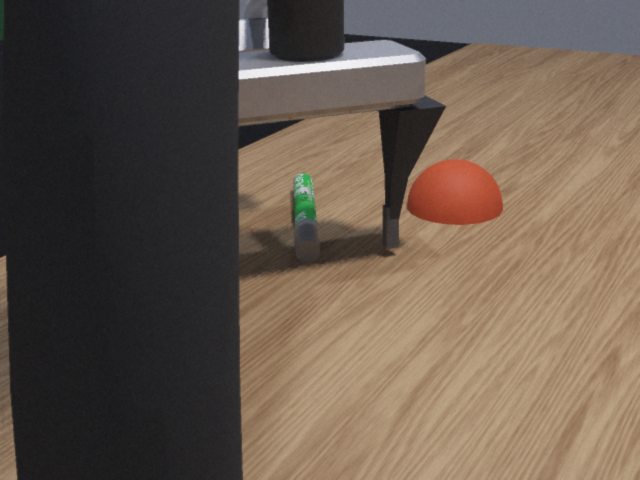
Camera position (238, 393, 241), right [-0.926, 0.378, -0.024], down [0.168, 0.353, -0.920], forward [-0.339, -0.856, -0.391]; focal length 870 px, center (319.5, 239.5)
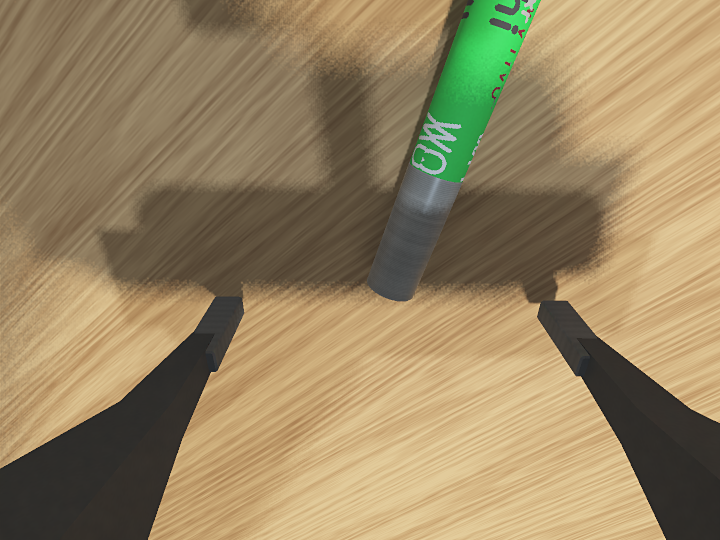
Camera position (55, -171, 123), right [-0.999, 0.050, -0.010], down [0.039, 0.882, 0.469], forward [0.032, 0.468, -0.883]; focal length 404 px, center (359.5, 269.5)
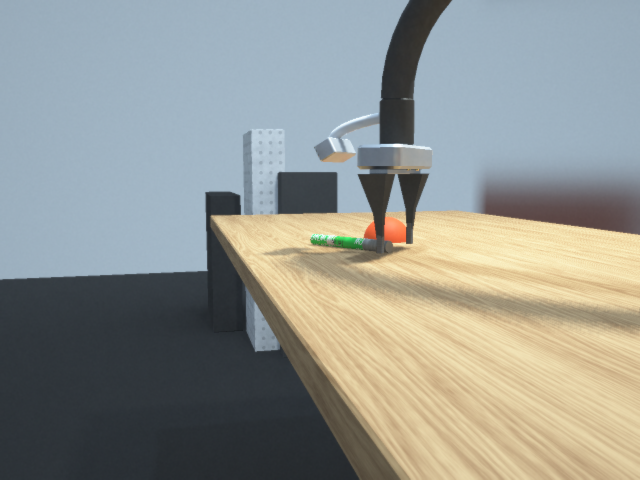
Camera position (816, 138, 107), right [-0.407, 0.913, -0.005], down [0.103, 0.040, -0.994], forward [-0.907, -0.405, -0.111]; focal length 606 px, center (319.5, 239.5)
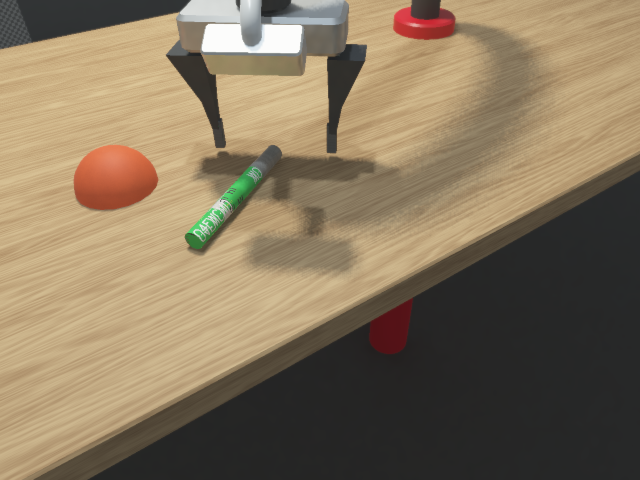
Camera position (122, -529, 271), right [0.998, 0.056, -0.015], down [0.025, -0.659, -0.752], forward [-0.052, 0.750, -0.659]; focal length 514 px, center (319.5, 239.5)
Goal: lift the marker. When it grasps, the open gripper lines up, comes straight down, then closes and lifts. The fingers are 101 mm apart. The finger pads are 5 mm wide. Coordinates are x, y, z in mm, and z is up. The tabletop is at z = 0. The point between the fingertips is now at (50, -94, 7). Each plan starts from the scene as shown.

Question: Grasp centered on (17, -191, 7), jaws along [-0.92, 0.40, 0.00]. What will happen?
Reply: It's held firmly, and lifts cleanly.

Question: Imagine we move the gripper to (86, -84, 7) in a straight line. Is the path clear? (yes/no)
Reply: yes

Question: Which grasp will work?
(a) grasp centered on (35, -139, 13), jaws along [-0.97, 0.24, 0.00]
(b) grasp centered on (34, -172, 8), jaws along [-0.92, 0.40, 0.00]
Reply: (b)

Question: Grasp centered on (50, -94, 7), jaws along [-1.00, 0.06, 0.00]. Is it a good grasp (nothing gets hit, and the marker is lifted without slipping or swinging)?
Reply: No

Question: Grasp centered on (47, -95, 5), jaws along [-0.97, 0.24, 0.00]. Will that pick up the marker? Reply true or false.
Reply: false

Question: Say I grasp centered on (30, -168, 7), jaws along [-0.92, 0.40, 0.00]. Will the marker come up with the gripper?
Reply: Yes.

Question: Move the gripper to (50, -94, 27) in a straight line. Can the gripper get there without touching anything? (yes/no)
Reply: yes

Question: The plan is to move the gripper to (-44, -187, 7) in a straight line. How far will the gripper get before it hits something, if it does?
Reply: About 65 mm

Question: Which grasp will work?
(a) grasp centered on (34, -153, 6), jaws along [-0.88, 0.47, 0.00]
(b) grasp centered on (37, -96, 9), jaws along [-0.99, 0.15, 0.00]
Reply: (a)

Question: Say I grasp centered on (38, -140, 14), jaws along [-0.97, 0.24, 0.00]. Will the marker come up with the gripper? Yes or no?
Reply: No
